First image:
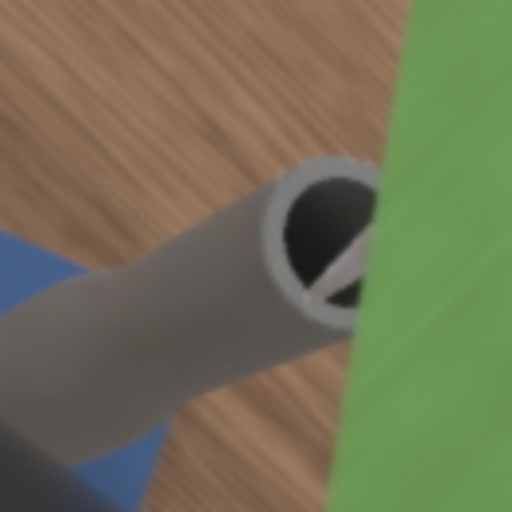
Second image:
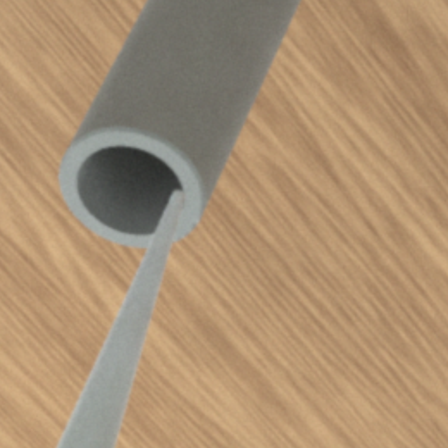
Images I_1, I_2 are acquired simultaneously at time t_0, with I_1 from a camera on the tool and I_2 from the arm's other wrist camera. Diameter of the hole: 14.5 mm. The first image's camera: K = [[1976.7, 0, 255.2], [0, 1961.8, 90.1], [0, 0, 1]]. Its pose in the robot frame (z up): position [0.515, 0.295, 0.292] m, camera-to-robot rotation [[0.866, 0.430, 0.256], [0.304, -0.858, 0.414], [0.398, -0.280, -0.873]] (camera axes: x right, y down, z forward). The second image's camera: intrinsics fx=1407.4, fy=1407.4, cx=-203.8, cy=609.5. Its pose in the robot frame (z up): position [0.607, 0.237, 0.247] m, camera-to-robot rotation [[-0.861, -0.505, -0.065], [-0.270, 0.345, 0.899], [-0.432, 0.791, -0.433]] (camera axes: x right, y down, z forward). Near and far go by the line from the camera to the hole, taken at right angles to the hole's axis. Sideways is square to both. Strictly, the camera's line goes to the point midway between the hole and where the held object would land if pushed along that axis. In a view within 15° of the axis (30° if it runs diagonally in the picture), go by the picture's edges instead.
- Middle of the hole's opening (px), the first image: (345, 242)
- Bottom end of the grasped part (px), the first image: (311, 297)
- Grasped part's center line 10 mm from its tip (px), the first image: (348, 267)
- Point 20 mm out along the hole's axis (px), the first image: (433, 199)
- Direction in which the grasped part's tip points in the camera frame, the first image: [-0.34, 0.39, 0.86]
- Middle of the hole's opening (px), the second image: (129, 191)
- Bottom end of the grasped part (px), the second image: (179, 194)
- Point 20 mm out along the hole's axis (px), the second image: (76, 298)
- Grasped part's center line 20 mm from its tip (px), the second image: (131, 323)
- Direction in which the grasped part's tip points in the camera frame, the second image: [0.37, -0.86, 0.35]
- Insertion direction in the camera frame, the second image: [0.43, -0.79, 0.43]
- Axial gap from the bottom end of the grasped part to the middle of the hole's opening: 6.5 mm
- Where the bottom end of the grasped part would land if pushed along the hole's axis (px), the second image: (195, 160)
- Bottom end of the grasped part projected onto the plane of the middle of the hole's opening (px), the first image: (285, 309)
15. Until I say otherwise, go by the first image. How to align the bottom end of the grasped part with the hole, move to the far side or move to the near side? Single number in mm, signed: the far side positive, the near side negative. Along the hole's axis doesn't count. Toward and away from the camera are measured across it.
+10.0
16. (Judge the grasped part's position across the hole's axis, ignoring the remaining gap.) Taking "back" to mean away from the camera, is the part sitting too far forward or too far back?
too far forward
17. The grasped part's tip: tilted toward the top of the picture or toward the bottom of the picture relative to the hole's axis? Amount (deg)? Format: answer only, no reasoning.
7° down
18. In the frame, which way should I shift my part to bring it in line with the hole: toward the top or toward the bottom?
top
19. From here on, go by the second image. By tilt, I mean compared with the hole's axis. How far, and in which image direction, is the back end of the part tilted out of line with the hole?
4° to the right
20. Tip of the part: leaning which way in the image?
Left
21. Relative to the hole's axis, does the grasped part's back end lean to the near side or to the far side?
Far side
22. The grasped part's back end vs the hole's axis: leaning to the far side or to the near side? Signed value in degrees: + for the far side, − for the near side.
+6
